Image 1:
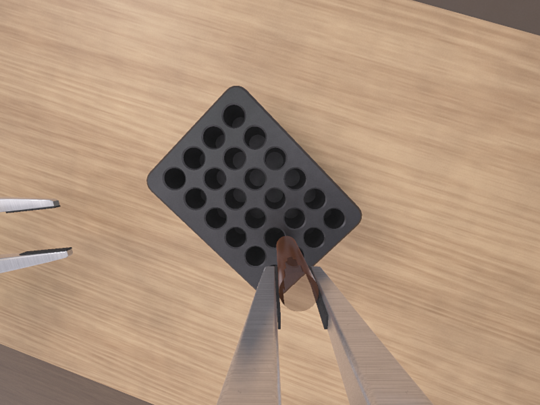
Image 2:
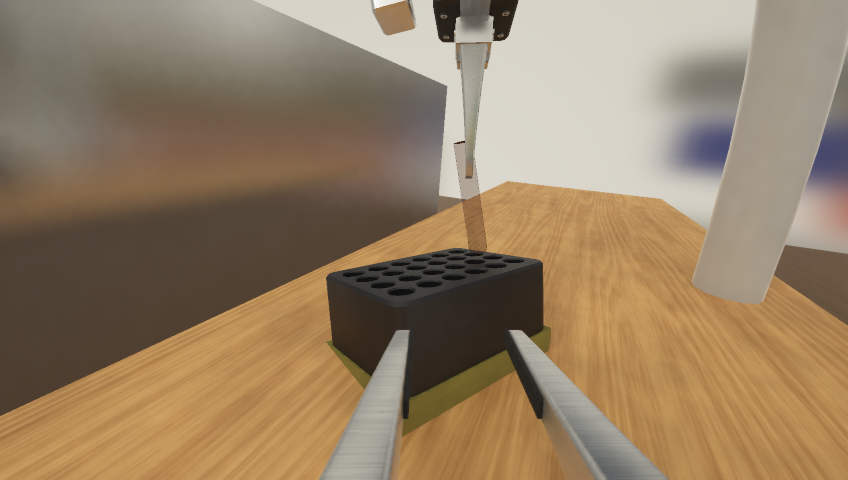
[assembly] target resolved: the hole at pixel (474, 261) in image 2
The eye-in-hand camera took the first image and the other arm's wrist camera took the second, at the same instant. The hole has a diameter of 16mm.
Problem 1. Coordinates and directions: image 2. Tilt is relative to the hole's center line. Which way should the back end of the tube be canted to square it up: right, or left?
It should be canted right.

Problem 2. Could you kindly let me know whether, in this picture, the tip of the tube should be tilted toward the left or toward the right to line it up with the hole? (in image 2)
The tip should be tilted toward the left.

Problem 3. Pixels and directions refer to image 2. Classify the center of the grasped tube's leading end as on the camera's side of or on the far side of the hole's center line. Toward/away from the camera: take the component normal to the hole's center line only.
far side

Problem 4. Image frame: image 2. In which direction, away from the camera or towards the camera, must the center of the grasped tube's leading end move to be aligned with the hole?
towards

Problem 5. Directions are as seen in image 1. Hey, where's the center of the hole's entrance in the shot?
(274, 238)

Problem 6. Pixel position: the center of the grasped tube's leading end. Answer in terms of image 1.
(286, 244)

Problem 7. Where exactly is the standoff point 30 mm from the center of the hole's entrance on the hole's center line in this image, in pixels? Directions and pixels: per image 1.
(275, 250)

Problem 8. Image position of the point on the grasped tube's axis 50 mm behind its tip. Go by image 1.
(290, 261)

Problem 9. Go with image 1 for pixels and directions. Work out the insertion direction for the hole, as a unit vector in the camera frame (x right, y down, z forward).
[0.01, -0.13, 0.99]

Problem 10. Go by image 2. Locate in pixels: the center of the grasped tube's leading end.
(479, 255)

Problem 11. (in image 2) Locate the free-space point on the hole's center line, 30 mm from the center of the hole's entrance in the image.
(473, 224)

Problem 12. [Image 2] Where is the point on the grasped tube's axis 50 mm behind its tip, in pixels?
(470, 195)

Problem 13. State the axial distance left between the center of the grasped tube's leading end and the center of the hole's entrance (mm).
3 mm

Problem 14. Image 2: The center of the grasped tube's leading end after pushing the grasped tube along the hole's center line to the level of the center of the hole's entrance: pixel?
(479, 259)

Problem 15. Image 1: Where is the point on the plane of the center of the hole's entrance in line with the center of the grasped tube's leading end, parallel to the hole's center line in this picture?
(285, 242)

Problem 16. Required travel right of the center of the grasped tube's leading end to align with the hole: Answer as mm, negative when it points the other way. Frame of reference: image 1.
-8
